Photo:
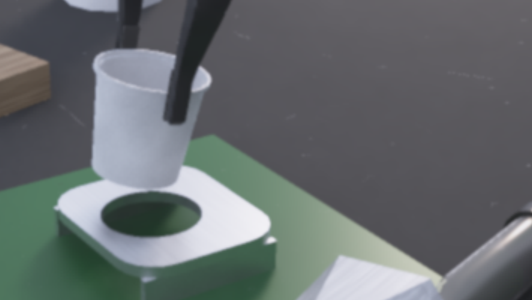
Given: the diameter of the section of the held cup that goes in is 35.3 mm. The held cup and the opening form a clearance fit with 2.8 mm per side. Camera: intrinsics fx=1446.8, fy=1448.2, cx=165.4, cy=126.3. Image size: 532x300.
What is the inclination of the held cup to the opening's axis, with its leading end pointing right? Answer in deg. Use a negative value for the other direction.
-10

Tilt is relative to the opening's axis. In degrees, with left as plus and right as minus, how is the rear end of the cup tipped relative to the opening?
-10°

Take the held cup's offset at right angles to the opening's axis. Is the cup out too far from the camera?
Yes

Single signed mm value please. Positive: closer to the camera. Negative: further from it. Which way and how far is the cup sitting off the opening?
-16.2

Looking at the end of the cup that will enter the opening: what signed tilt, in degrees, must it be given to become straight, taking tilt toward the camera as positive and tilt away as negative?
-2°

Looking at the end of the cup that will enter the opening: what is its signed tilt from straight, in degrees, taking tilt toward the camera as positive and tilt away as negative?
2°
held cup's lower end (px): (135, 170)
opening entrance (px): (151, 213)
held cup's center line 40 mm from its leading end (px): (151, 78)
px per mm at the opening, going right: 2.5
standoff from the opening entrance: 11.4 mm
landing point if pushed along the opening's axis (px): (135, 195)
